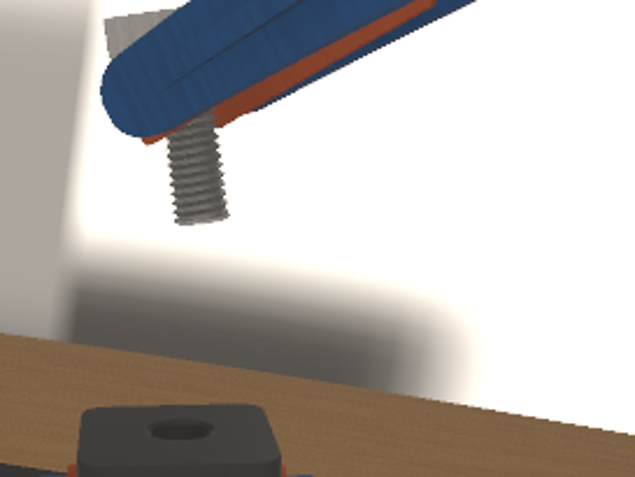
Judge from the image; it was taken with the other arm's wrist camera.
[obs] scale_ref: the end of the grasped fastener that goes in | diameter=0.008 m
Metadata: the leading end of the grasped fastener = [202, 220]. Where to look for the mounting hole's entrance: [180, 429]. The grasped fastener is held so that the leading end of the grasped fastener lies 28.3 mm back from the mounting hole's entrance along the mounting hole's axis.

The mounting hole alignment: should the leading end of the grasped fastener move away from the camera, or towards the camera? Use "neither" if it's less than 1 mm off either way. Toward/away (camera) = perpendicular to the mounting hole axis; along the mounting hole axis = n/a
Towards
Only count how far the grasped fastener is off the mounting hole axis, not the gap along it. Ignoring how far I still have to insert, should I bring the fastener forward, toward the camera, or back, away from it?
I should bring it forward.
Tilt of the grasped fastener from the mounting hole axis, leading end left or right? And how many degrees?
6.2 deg right
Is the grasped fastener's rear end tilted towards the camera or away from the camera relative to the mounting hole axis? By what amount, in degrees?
0.7 deg towards
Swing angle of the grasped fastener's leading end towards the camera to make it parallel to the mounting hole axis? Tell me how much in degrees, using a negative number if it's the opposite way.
0.7
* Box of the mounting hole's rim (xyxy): [150, 420, 210, 438]
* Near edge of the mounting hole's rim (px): [180, 438]
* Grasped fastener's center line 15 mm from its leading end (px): [188, 111]
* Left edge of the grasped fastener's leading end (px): [174, 223]
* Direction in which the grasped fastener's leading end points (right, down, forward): [0.14, 0.93, 0.34]
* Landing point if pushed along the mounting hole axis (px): [204, 418]
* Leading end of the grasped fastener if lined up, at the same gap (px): [177, 225]
